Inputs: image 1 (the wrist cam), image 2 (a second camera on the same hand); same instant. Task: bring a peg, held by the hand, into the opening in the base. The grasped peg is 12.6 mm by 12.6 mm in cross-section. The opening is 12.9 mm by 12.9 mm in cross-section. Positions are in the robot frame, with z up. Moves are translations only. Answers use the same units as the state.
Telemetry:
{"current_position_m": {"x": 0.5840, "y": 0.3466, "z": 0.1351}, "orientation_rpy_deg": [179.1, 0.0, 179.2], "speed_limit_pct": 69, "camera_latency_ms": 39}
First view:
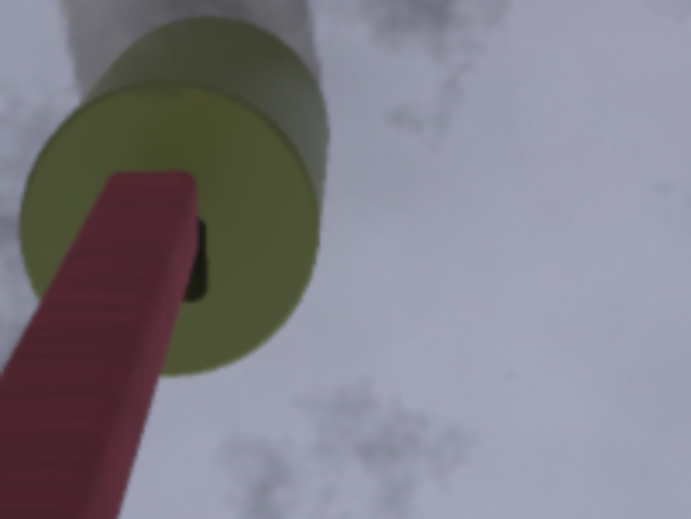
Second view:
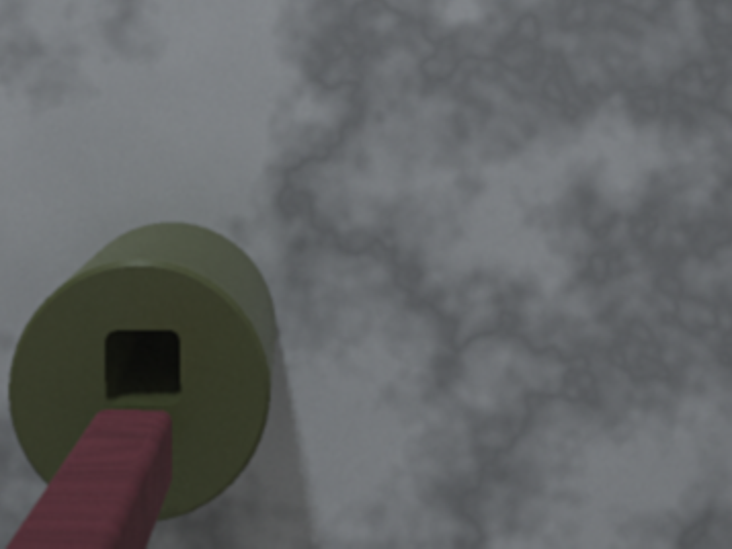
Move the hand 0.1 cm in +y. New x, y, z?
{"x": 0.5840, "y": 0.3476, "z": 0.1351}
